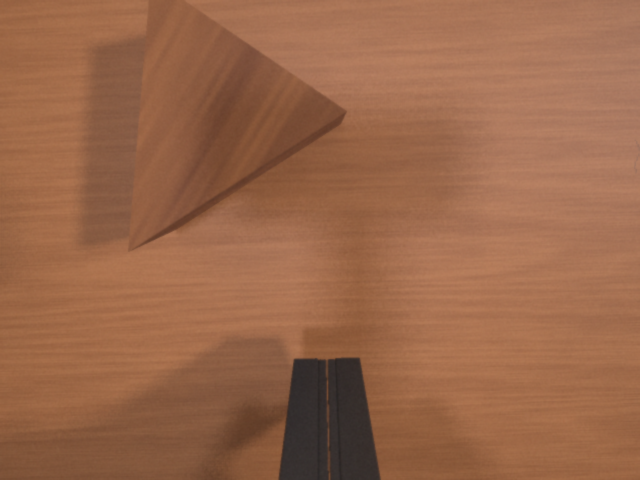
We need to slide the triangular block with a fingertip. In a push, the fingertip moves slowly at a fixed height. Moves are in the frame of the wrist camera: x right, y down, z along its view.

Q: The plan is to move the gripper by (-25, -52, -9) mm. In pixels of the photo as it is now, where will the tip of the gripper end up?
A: (206, 153)

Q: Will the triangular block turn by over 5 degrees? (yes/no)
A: yes

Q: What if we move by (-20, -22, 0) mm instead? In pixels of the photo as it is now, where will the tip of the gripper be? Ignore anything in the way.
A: (237, 293)

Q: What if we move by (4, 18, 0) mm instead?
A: (344, 473)
